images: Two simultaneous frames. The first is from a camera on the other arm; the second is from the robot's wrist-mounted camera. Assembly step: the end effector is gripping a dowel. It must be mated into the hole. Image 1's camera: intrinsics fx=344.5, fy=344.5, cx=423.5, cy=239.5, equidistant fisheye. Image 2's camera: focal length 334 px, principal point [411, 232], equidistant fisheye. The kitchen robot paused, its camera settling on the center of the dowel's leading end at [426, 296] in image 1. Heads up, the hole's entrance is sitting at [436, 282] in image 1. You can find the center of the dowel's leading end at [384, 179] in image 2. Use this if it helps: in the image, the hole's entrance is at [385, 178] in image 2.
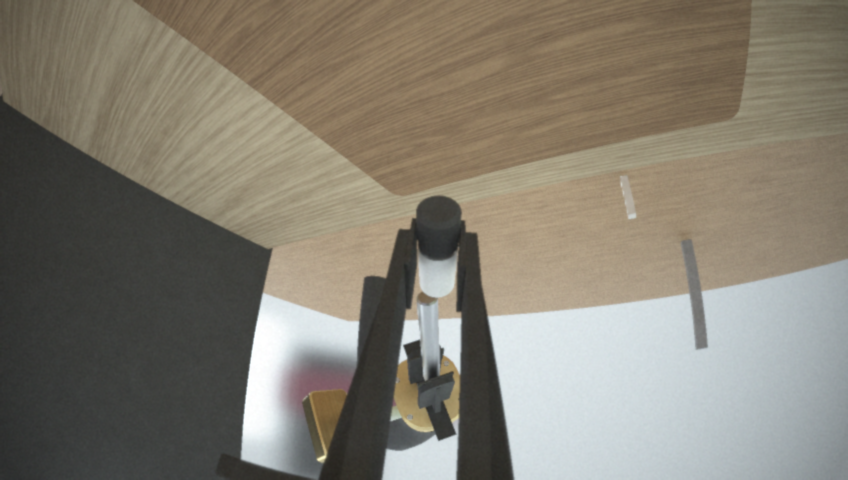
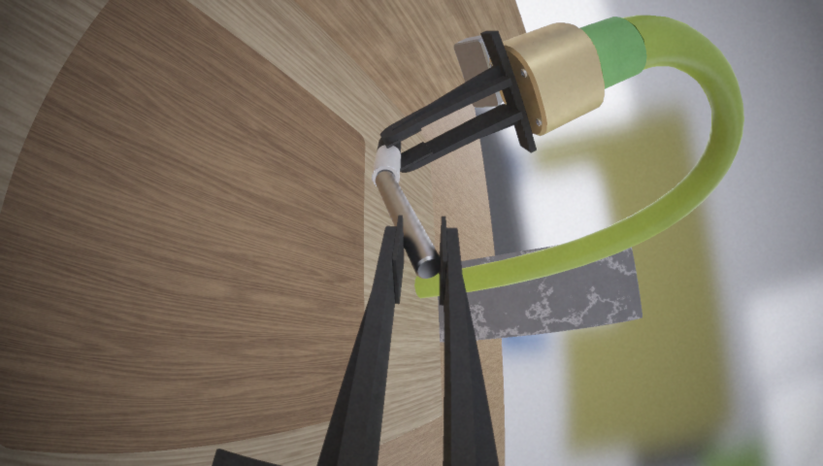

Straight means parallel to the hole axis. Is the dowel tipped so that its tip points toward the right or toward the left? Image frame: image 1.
Its tip points toward the left.
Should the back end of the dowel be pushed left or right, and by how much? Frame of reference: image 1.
Left, 2.1°
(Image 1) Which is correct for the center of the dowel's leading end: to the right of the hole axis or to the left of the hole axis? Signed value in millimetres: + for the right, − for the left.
-5
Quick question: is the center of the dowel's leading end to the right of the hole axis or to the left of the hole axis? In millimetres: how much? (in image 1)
5 mm left
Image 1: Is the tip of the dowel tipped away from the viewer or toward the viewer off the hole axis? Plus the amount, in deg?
16.1° away
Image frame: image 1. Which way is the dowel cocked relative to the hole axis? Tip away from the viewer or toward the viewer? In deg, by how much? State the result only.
16.1° away
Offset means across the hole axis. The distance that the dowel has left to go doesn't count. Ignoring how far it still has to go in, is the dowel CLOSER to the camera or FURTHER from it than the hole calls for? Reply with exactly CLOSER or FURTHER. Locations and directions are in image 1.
CLOSER
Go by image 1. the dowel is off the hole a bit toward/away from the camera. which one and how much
toward, 2 mm
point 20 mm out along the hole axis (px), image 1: [436, 302]
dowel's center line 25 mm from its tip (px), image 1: [429, 329]
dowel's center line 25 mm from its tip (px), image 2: [395, 201]
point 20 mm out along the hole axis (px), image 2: [383, 197]
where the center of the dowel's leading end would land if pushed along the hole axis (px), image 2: [385, 170]
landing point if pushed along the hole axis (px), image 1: [426, 286]
